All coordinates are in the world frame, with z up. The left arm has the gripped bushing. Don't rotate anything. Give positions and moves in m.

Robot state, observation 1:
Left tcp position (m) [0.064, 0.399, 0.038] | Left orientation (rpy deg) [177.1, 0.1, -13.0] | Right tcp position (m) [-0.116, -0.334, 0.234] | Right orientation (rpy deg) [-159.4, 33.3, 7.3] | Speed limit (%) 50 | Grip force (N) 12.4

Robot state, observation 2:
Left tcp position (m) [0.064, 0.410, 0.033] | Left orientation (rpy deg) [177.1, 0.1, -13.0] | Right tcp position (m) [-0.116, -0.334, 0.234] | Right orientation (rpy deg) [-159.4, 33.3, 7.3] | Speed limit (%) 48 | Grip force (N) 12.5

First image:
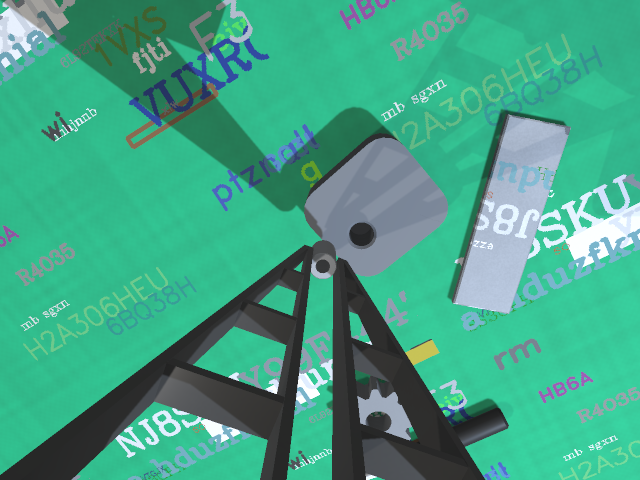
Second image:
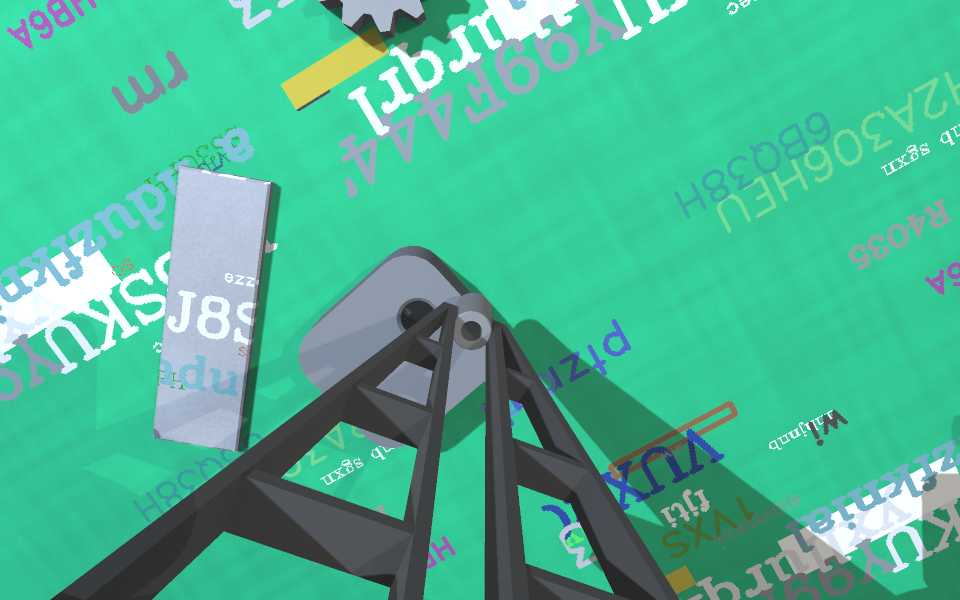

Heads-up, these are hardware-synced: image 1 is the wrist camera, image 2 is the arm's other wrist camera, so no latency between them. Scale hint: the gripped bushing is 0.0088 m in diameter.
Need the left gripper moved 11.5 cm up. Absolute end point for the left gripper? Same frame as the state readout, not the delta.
[0.064, 0.410, 0.148]

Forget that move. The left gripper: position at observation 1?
[0.064, 0.399, 0.038]

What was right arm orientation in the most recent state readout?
[-159.4, 33.3, 7.3]
